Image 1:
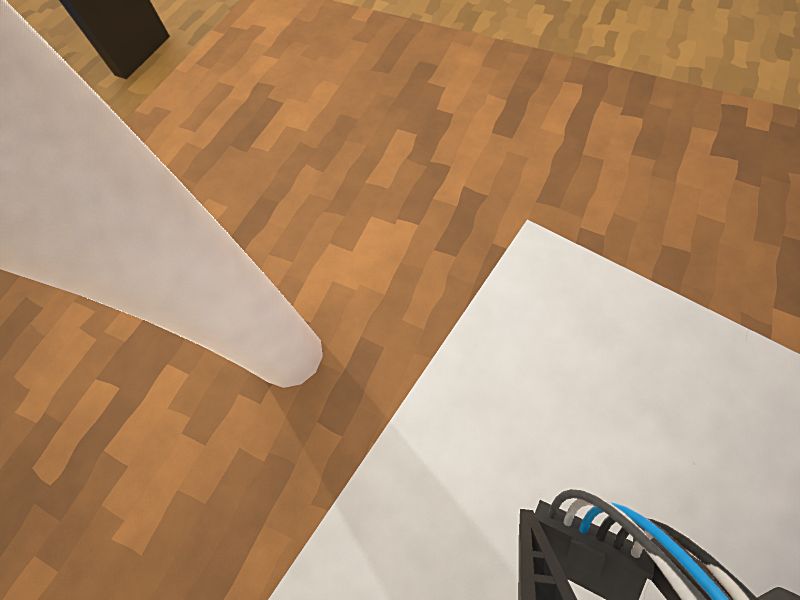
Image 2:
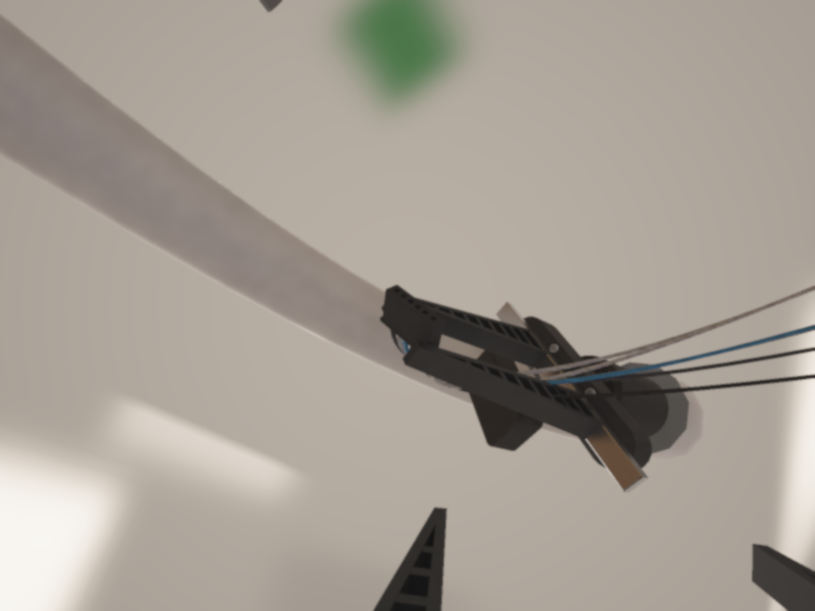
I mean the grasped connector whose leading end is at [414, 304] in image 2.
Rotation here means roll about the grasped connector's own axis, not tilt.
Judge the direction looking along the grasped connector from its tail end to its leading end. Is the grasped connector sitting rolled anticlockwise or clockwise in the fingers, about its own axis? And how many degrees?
25° clockwise
